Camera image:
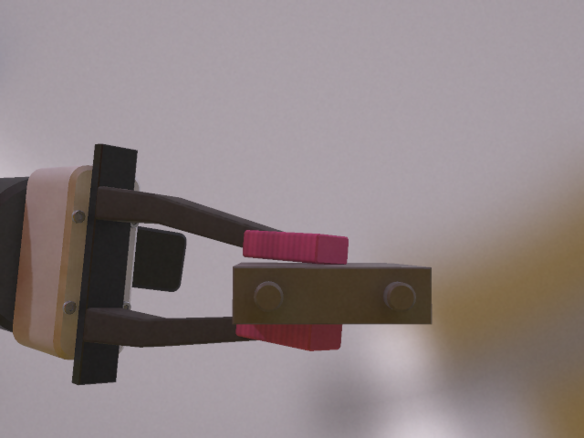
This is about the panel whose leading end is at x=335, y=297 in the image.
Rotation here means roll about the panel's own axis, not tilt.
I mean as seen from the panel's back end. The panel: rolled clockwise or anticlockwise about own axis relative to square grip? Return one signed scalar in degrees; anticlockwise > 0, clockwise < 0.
-4
